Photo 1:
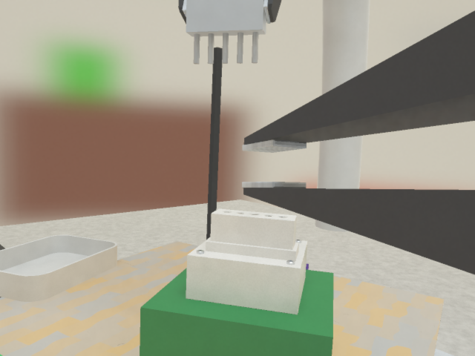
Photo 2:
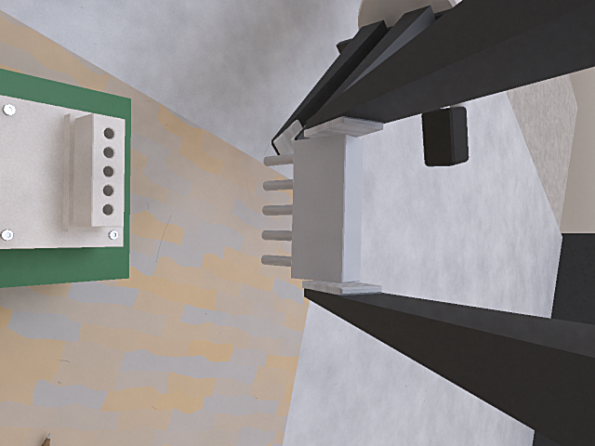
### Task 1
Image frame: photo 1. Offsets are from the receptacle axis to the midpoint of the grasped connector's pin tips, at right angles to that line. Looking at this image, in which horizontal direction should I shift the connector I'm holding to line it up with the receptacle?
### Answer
To the right.

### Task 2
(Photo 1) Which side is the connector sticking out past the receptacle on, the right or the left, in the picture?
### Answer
left

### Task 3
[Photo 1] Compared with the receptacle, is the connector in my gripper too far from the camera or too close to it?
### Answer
It's too close to the camera.
